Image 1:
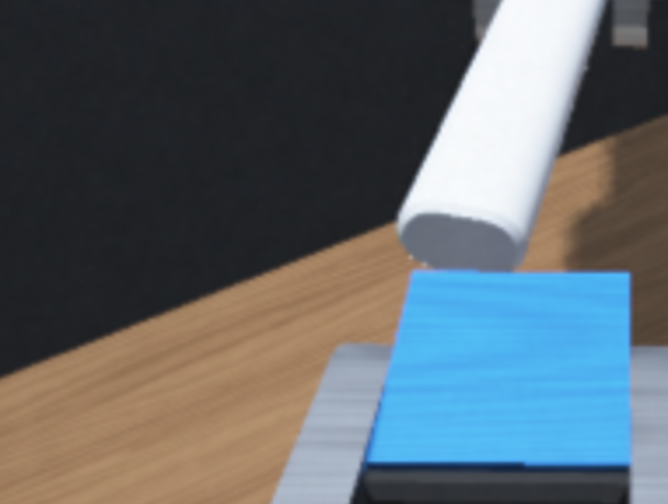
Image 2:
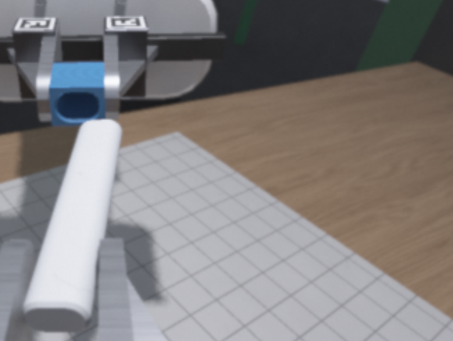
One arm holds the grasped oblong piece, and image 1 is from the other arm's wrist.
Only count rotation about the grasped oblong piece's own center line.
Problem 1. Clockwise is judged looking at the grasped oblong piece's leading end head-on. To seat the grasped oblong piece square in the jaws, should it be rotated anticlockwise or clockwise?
anticlockwise
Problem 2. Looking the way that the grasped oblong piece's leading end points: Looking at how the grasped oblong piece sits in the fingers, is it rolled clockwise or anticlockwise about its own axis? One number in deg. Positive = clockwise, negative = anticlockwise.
-7
